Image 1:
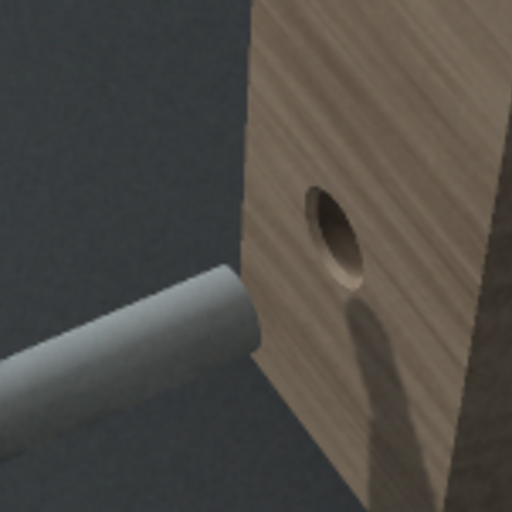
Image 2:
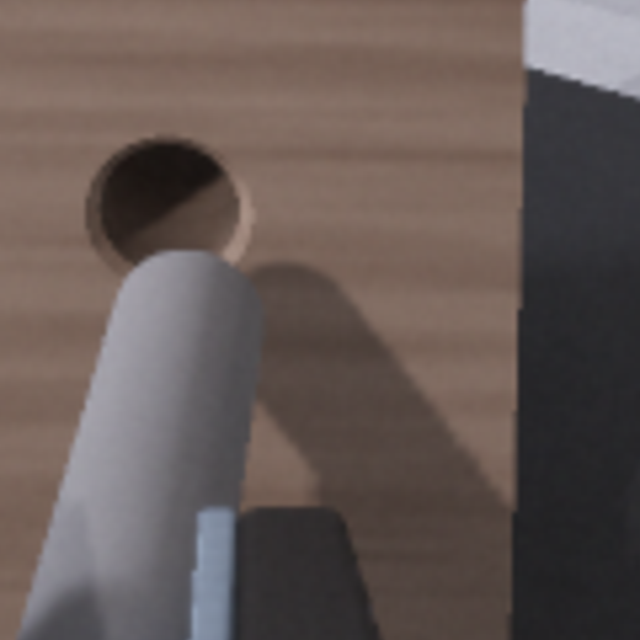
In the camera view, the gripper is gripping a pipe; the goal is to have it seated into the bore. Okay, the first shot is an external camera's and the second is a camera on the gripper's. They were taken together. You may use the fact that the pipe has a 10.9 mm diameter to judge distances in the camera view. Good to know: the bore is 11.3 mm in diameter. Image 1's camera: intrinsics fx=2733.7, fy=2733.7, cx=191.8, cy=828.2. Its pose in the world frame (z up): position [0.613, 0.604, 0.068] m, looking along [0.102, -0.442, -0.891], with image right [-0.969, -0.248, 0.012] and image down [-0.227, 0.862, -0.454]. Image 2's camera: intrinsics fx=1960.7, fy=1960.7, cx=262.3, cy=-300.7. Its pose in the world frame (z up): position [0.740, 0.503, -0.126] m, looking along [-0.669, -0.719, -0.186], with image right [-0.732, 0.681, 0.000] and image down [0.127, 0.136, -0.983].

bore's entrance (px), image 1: (333, 238)
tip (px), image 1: (239, 308)
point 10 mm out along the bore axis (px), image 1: (263, 271)
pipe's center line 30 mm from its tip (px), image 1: (16, 405)
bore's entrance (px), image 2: (168, 215)
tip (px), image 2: (189, 320)
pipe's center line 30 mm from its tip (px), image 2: (133, 582)
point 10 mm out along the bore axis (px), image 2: (158, 275)
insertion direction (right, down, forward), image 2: [0.03, -0.19, 0.98]
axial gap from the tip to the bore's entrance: 15 mm
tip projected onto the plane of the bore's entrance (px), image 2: (201, 225)
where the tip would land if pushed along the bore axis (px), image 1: (344, 257)

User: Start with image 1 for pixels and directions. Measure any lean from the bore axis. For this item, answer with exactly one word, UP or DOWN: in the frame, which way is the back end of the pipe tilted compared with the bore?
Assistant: UP

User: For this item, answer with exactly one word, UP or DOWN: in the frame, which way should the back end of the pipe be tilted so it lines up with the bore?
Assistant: DOWN

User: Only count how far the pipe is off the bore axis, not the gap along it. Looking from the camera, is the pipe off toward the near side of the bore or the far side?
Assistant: Near side

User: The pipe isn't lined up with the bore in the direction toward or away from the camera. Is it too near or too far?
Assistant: Too near

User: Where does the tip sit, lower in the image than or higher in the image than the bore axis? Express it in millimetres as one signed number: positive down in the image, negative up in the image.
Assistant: 3

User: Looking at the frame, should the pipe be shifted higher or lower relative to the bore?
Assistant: Higher

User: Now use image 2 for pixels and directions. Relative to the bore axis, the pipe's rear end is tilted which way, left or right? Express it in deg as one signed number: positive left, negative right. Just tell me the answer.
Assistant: 2

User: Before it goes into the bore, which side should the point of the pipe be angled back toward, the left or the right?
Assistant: It should be angled back toward the left.
